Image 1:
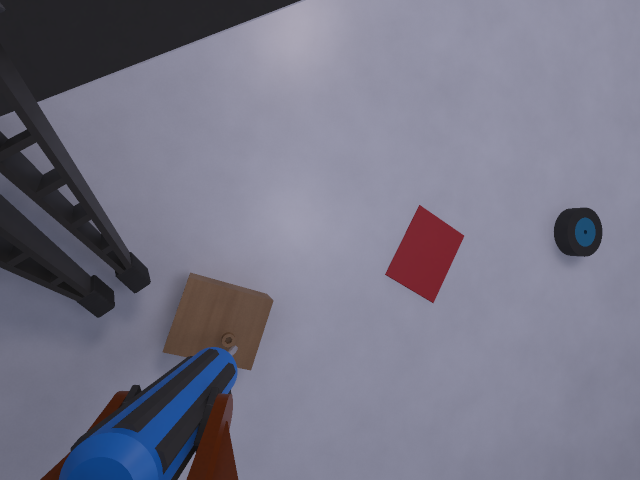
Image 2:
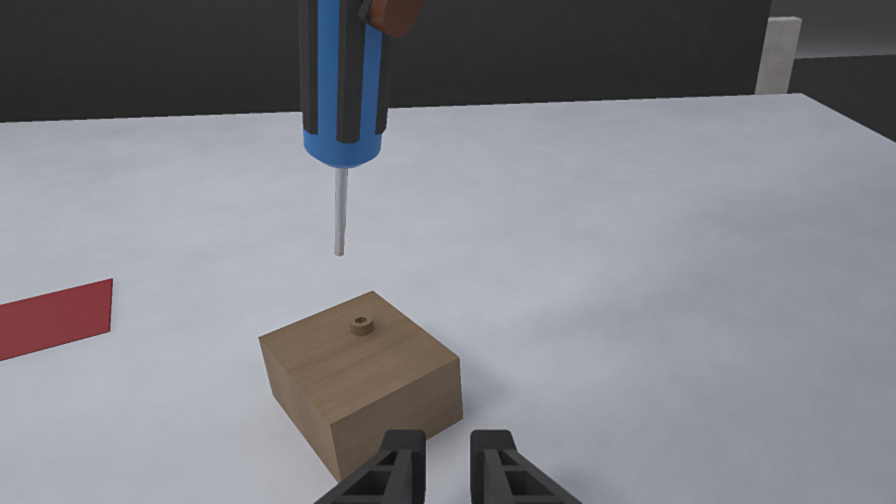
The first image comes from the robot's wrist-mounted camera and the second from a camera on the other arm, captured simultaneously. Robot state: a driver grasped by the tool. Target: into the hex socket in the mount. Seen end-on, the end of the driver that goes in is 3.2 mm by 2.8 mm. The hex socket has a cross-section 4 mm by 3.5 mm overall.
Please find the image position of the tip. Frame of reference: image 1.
(234, 348)

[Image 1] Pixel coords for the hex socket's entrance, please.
(228, 340)

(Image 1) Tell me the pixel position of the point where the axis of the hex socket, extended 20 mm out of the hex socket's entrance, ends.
(231, 352)

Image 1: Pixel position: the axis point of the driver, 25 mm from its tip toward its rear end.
(221, 362)

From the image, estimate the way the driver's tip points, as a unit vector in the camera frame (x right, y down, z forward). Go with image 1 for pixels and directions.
[-0.01, 0.09, 1.00]

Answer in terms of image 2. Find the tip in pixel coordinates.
(339, 253)

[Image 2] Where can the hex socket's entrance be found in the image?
(361, 319)

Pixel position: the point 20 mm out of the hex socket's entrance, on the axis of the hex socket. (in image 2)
(352, 265)

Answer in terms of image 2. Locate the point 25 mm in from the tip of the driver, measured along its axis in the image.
(341, 186)

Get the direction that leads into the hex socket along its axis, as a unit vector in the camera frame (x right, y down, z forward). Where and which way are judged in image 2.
[0.06, 0.88, 0.47]

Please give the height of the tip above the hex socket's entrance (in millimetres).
25

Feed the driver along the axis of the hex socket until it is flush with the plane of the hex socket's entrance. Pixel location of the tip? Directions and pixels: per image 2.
(350, 323)

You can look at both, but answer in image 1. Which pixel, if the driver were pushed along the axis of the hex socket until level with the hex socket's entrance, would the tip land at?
(231, 334)

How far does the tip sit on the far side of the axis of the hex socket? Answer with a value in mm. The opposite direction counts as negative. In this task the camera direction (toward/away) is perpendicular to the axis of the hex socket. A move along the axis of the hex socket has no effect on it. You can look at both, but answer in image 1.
-3

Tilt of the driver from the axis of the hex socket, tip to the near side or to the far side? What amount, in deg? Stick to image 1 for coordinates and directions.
9 degrees to the far side

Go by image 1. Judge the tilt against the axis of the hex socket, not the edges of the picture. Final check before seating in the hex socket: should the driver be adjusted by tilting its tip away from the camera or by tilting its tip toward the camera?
It should be adjusted by tilting its tip 9° toward the camera.

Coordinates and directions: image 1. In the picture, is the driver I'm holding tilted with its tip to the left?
No

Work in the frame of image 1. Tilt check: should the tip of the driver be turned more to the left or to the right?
left

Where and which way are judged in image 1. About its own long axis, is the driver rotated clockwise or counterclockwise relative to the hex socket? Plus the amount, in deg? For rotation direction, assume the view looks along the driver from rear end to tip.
Can't tell exactly from this view: somewhere between 17 degrees clockwise and 16 degrees counterclockwise. I'd look again from closer, or from another side.

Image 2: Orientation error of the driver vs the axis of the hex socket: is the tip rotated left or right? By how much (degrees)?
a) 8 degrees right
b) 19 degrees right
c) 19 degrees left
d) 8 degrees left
d

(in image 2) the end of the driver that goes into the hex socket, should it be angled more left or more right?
right
